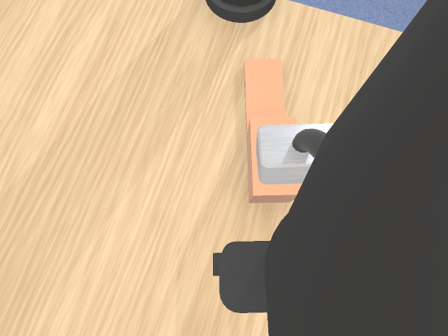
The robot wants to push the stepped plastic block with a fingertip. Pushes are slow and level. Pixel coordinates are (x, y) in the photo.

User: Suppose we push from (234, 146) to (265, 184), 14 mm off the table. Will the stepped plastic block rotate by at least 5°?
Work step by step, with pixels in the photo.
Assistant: In the photo, it goes mostly down.
The center of mass is at (269, 149).
The push's line passes left of the center of mass.
Pushing down, left of the center of mass, turns it counterclockwise.
Answer: Yes
